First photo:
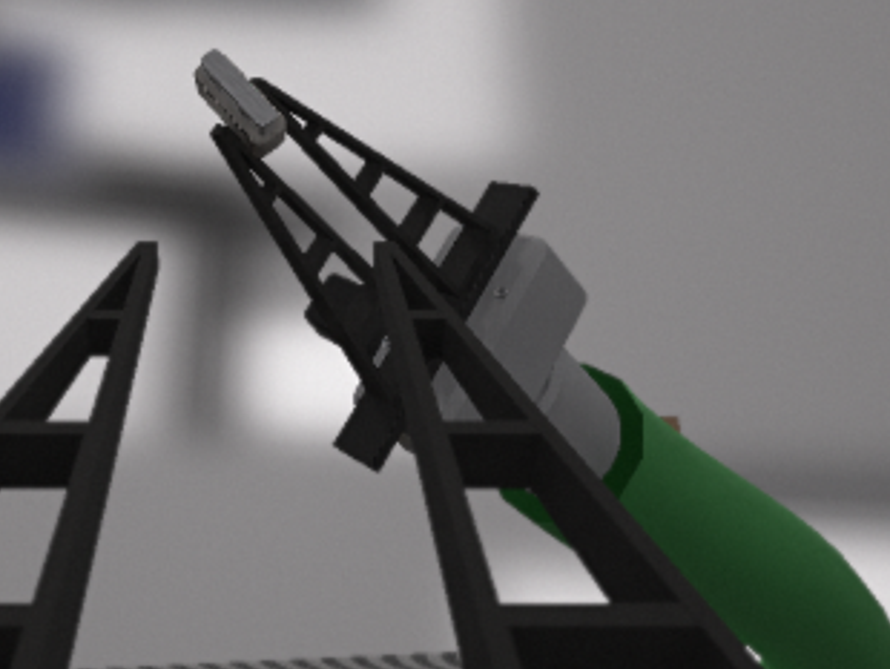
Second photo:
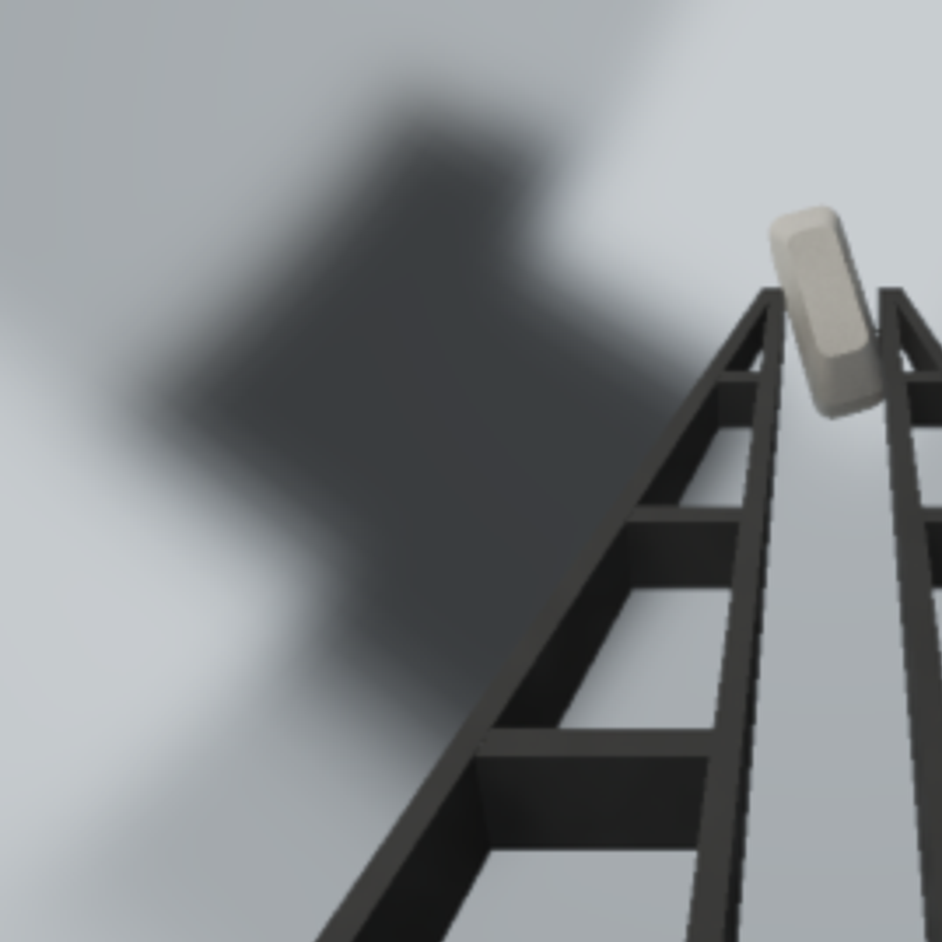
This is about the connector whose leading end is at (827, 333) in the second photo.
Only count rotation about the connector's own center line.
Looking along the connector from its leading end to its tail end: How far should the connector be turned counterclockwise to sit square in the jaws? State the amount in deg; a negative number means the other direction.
16
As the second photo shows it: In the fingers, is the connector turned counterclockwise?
Yes
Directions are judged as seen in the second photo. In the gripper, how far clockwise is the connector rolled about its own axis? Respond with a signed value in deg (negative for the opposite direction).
-16
